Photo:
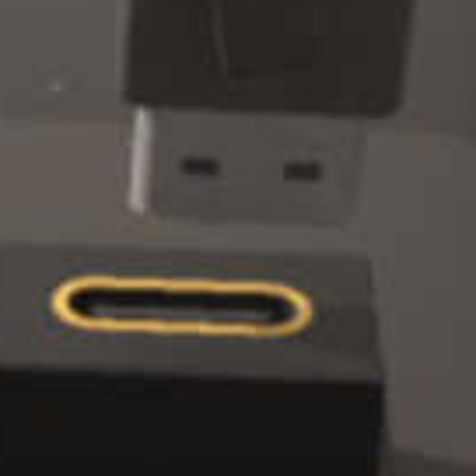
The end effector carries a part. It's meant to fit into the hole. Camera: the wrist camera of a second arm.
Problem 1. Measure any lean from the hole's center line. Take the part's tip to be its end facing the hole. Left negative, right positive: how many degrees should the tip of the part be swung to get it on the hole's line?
2°
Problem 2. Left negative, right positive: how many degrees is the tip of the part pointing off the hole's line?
-2°
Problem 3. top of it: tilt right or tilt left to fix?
left
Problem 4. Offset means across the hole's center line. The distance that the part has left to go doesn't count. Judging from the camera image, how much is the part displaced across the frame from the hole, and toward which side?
4.7 mm toward the right
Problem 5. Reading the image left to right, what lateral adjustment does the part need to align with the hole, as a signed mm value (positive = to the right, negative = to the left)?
-4.7 mm
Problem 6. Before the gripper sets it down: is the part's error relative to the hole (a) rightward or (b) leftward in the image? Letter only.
a
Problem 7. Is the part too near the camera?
No
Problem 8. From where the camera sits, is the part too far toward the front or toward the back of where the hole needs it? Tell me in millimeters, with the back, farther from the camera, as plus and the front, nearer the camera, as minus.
+1.7 mm
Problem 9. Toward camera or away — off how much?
1.7 mm away from the camera.
